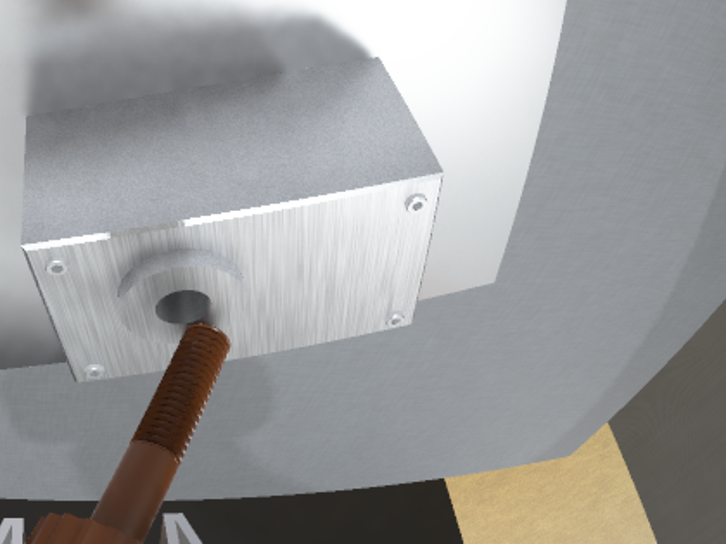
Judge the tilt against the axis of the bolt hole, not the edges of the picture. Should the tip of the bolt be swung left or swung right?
It should be swung left.
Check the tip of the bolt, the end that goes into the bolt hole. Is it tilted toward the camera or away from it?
Away from it
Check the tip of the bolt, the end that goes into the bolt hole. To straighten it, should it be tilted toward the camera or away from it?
Toward the camera
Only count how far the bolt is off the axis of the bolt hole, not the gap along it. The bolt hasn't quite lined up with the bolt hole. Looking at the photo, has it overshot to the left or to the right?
It has overshot to the right.
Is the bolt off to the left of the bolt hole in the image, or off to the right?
It's off to the right.
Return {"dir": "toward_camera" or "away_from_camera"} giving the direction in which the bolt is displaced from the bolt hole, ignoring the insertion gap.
{"dir": "away_from_camera"}
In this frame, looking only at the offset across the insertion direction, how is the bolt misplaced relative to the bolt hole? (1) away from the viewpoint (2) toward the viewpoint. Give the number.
1
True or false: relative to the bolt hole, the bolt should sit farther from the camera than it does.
False
